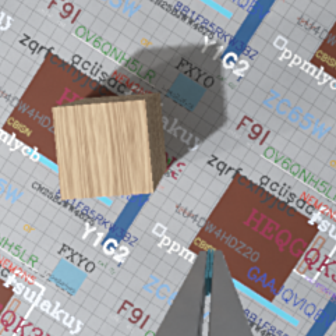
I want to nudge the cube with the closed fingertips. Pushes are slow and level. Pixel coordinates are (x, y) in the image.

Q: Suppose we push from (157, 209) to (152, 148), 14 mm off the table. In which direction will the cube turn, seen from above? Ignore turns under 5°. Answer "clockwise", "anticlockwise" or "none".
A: anticlockwise
